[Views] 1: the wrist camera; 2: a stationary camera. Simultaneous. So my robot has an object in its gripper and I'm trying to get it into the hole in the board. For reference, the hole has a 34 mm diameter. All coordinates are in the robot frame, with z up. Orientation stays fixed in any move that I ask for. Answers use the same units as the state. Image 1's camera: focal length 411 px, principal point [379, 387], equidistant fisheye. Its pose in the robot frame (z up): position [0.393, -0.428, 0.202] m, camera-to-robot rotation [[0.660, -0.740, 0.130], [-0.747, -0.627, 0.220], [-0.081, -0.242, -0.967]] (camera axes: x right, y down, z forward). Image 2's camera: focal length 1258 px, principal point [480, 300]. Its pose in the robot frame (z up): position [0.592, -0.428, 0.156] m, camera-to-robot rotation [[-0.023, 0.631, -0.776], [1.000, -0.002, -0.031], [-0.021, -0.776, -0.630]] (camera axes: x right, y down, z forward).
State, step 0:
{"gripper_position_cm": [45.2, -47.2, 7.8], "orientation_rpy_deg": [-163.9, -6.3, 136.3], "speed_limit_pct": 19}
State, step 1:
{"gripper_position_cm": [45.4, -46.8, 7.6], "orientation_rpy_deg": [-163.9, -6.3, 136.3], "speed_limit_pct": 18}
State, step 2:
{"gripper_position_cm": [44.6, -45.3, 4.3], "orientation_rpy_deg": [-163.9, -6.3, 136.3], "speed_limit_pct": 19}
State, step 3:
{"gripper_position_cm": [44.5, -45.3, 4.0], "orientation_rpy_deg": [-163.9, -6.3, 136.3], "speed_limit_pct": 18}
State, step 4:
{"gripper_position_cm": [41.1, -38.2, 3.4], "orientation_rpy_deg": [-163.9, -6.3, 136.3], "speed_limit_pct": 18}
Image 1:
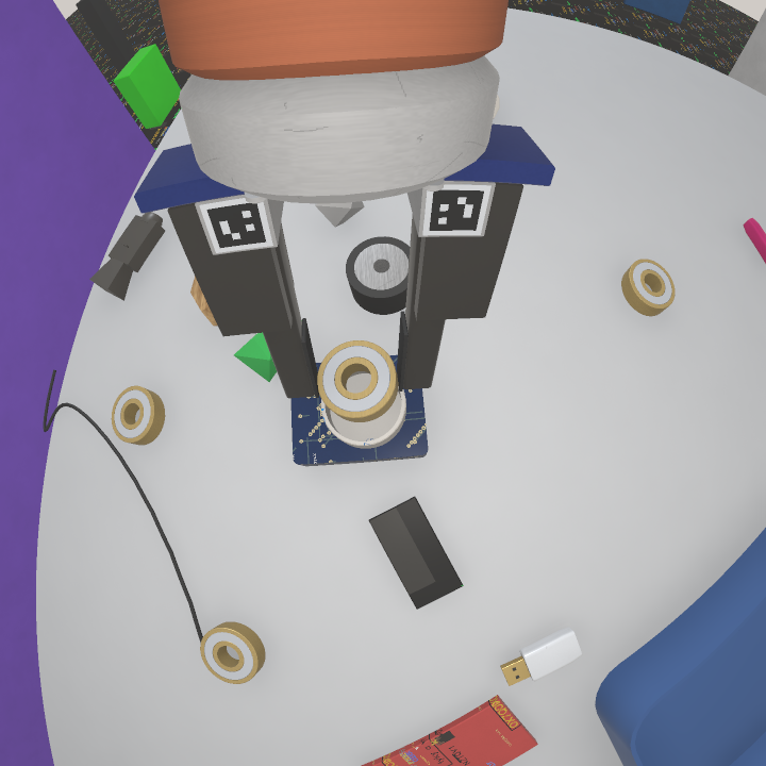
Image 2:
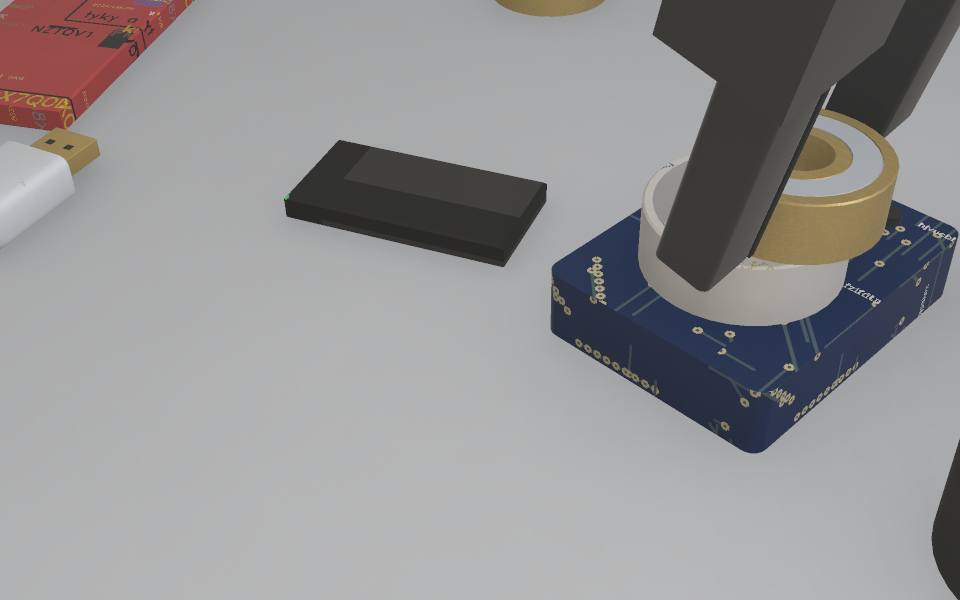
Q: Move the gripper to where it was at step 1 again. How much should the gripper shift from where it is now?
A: [4.3, -8.6, 4.2]
